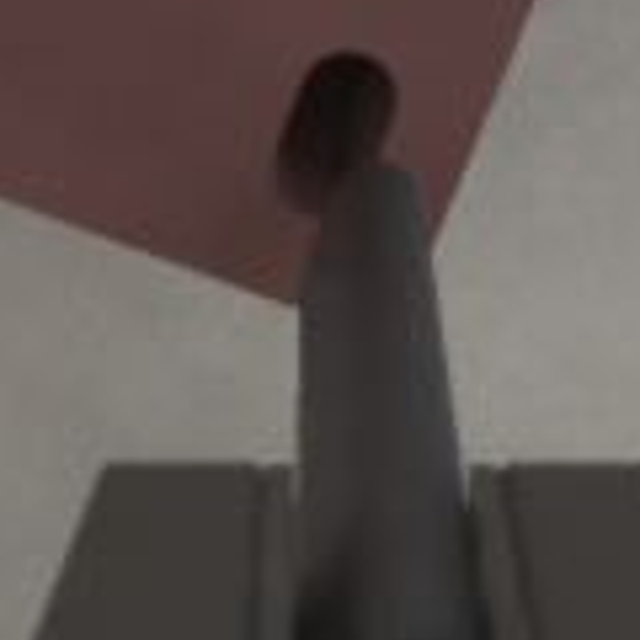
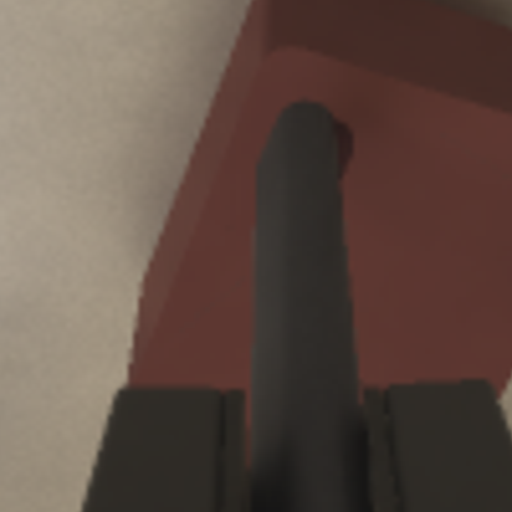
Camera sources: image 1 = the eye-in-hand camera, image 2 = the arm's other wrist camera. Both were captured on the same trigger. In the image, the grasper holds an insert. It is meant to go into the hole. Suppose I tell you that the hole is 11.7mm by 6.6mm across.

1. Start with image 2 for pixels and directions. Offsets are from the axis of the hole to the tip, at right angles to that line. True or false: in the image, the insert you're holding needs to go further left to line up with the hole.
False
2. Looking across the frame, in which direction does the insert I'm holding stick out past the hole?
To the left.
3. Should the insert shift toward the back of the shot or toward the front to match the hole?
Toward the back
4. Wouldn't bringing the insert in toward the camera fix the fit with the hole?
No
